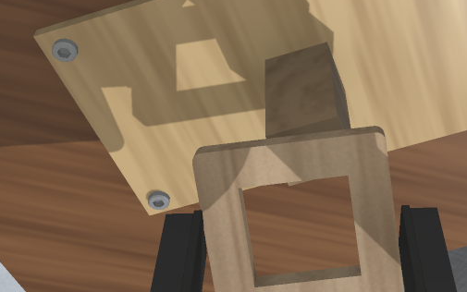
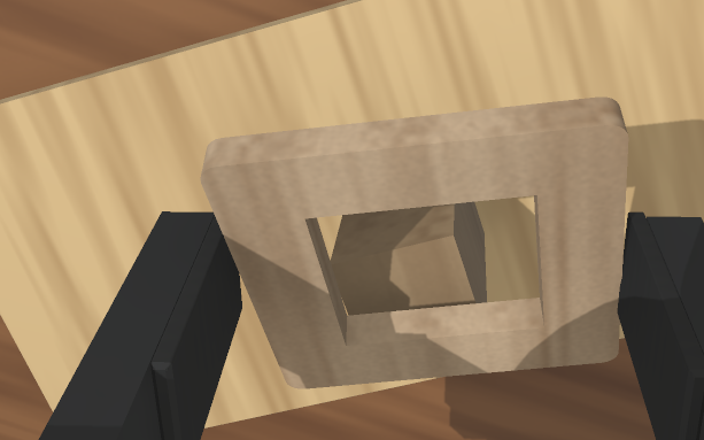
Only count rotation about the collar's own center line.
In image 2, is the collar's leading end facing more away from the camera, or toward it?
away
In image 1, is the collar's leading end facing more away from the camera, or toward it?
away
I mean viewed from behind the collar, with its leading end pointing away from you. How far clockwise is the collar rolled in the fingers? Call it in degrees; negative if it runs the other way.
-7
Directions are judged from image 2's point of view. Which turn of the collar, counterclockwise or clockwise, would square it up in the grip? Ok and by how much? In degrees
7° clockwise
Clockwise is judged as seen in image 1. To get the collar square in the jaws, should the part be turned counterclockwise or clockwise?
clockwise
